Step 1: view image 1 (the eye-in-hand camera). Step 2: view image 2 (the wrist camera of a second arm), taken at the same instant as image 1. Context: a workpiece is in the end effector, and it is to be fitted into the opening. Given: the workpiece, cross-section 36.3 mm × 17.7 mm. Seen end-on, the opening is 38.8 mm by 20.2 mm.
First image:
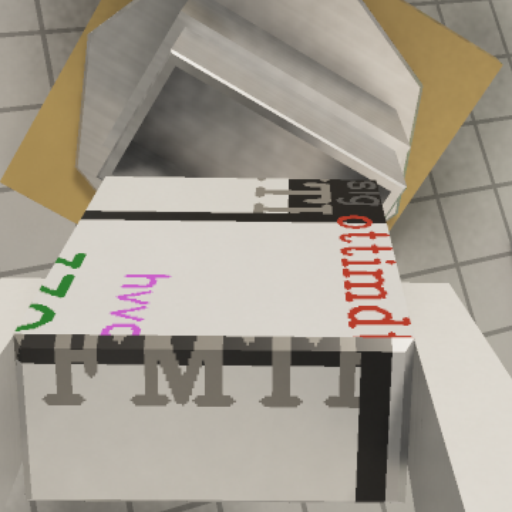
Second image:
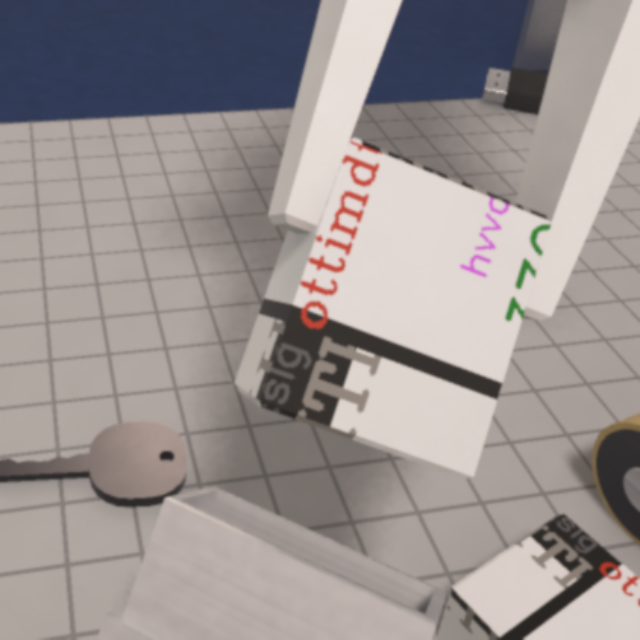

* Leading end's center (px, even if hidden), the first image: x=241, y=236
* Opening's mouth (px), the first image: x=252, y=182
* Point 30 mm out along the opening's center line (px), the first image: x=241, y=265
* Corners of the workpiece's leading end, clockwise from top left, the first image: x=114, y=180, x=368, y=183, x=364, y=290, x=118, y=287
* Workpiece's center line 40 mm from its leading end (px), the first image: x=218, y=401
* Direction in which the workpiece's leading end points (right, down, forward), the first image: [-0.01, -0.27, 0.96]
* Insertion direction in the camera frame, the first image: [-0.01, -0.27, 0.96]
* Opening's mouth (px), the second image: x=309, y=544
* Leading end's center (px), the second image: x=346, y=433
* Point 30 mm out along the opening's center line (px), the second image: x=369, y=362
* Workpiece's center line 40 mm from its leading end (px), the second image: x=422, y=203
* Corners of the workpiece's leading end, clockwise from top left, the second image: x=238, y=390, x=420, y=455, x=464, y=479, x=261, y=407
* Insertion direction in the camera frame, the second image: [-0.34, 0.93, -0.14]
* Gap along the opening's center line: 18.1 mm
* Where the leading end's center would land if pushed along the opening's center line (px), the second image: x=310, y=543
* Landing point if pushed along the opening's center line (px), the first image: x=248, y=190
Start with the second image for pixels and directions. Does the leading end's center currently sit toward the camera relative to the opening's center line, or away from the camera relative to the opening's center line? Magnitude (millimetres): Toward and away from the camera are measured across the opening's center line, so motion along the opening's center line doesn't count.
Away, 1.4 mm
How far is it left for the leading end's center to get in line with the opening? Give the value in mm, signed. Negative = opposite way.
0.1
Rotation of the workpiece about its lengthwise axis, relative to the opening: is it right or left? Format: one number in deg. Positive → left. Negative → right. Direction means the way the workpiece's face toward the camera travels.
-30
